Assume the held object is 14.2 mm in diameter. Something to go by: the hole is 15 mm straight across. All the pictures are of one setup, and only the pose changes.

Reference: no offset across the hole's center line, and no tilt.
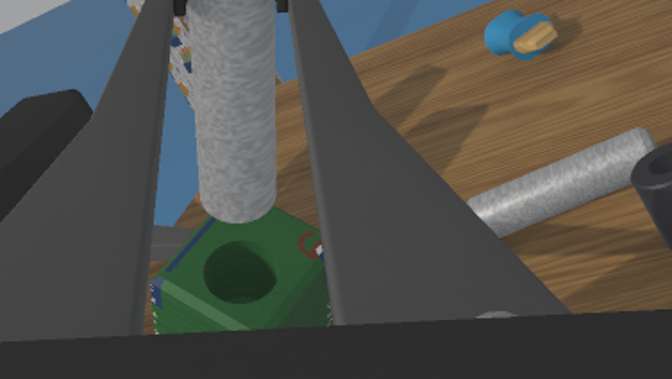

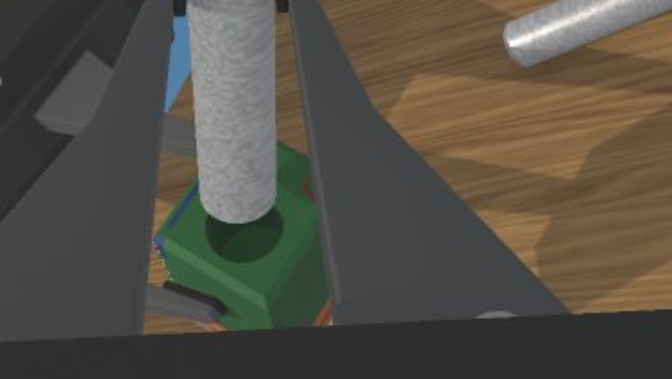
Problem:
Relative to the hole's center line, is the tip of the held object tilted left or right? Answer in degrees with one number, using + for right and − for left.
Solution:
-10.5
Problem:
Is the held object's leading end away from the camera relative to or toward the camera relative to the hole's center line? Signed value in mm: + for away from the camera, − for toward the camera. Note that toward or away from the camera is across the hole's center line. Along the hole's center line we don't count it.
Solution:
+3.0
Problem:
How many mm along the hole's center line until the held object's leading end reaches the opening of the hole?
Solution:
4.5 mm

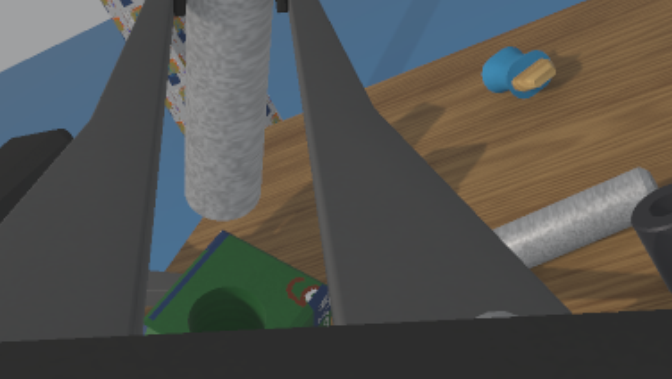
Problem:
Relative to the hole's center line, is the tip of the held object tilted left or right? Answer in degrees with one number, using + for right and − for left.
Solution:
-3.1
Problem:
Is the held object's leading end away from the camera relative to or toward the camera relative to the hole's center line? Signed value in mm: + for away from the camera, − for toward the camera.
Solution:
+10.4
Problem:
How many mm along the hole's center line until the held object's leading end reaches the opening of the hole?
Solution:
22.3 mm

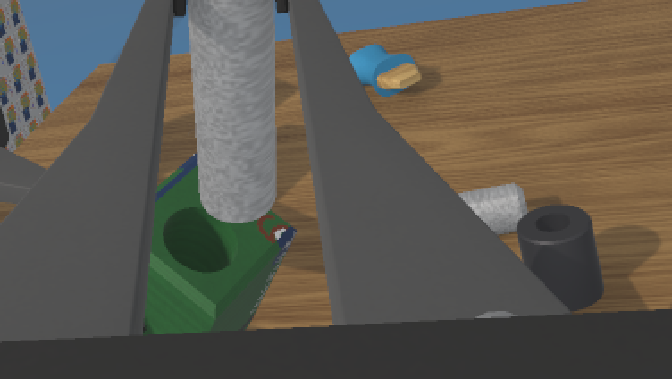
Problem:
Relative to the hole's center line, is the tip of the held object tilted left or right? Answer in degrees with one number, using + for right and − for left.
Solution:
+17.5
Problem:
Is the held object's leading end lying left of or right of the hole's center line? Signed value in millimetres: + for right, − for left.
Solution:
+3.4
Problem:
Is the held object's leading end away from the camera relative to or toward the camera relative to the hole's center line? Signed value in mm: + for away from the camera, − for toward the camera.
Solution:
+1.1
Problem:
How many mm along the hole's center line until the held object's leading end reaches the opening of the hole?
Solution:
12.9 mm

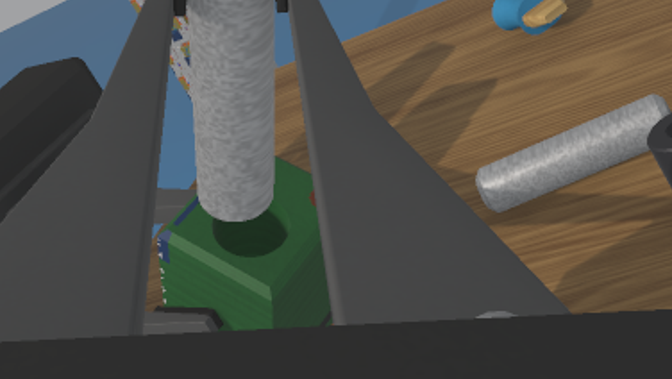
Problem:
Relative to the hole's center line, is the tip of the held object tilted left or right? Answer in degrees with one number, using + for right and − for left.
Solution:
-0.5
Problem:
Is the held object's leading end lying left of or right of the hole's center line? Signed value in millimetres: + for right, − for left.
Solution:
-2.7
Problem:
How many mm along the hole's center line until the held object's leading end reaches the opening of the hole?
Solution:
7.9 mm

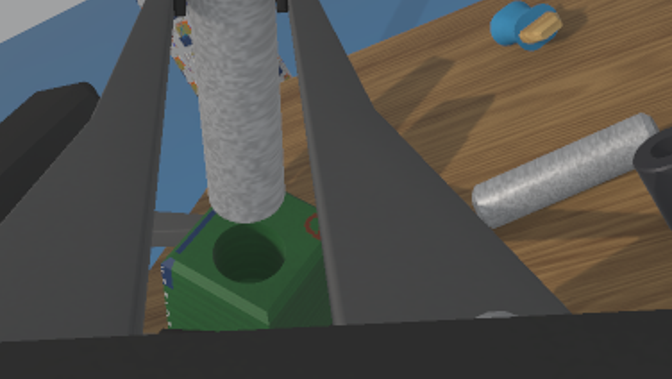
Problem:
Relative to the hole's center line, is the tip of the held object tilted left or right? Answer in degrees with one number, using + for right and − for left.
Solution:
+1.0
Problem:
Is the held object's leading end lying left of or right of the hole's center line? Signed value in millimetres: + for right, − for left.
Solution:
+0.2
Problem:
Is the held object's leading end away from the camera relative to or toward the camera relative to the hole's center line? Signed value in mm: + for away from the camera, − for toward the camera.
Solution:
-6.2
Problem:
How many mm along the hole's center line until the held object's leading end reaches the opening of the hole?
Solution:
23.4 mm

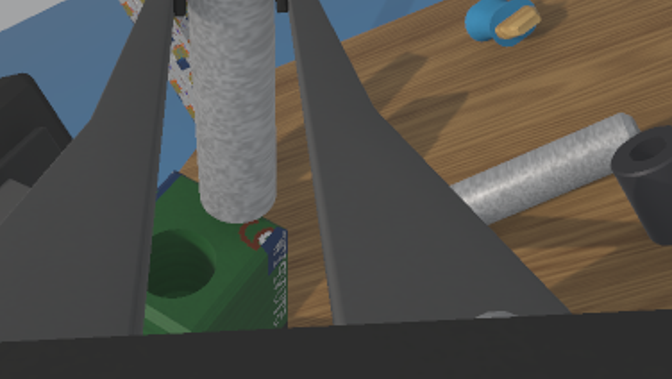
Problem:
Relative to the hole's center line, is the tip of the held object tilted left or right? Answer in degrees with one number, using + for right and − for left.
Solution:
0.0
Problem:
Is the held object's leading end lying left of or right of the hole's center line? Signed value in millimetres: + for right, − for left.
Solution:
+12.3
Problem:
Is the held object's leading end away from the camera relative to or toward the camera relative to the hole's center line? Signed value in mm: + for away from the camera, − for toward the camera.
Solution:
+11.3
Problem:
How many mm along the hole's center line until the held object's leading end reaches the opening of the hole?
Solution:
2.2 mm

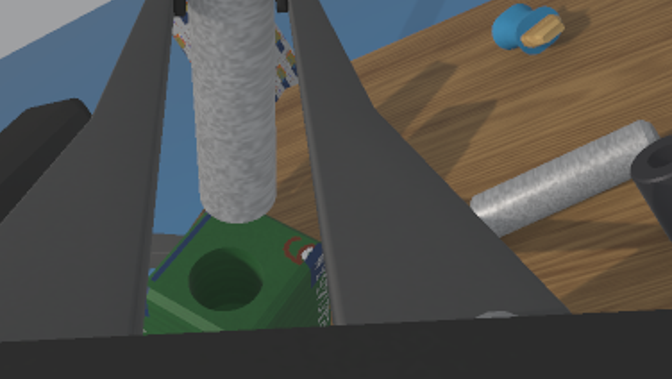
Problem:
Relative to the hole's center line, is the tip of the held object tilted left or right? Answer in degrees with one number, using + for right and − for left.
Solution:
-2.4
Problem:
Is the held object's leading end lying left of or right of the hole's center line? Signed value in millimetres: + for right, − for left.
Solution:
+4.0
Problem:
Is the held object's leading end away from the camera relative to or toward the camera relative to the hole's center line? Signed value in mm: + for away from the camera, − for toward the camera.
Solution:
+0.5
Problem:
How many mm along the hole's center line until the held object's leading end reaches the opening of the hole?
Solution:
22.1 mm
